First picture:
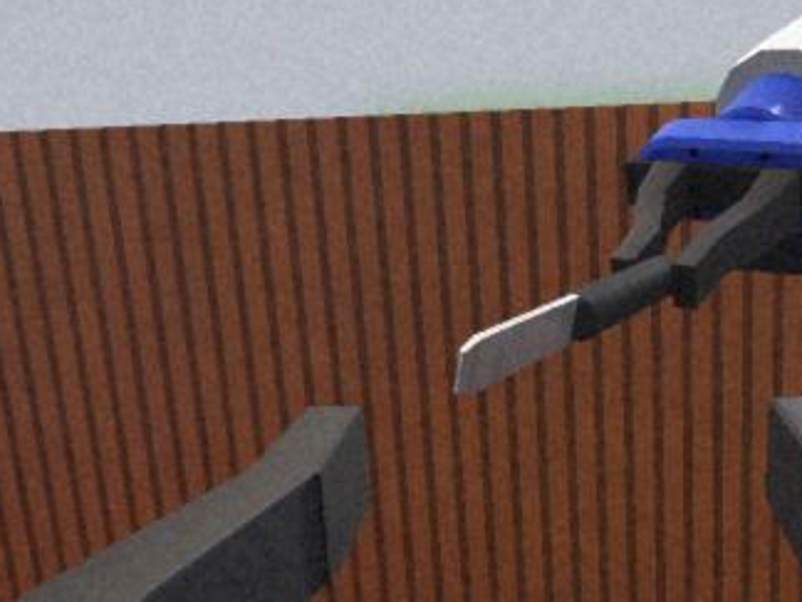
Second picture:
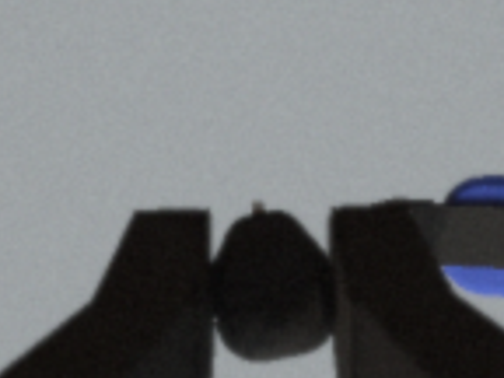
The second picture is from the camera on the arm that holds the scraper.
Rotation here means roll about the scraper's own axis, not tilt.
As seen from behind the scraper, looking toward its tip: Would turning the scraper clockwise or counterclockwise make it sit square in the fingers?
clockwise
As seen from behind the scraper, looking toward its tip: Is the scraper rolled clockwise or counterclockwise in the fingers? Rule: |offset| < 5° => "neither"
counterclockwise
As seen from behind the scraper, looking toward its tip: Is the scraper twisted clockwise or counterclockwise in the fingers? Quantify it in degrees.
counterclockwise, 10°
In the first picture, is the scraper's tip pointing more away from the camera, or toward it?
toward
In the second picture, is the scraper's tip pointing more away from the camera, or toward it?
away
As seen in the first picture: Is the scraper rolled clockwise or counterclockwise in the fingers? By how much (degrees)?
clockwise, 10°
